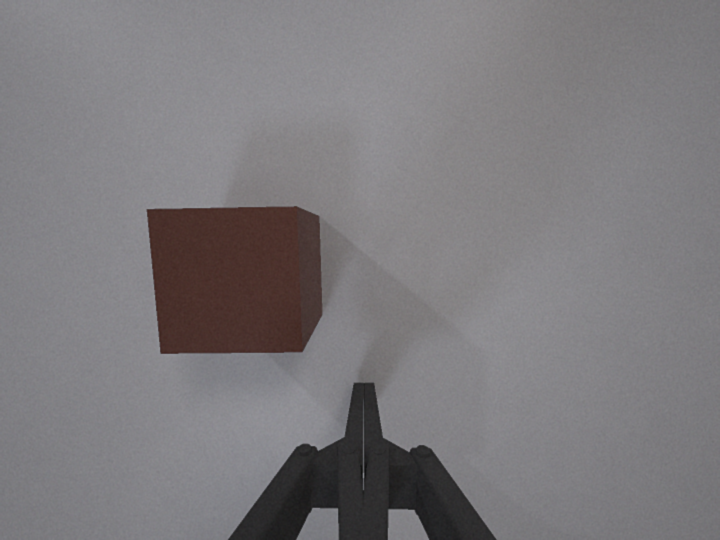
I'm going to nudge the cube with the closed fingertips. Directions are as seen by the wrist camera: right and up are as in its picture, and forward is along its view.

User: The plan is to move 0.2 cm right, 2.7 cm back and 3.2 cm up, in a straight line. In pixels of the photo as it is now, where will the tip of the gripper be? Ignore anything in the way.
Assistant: (368, 348)

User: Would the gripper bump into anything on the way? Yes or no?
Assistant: No
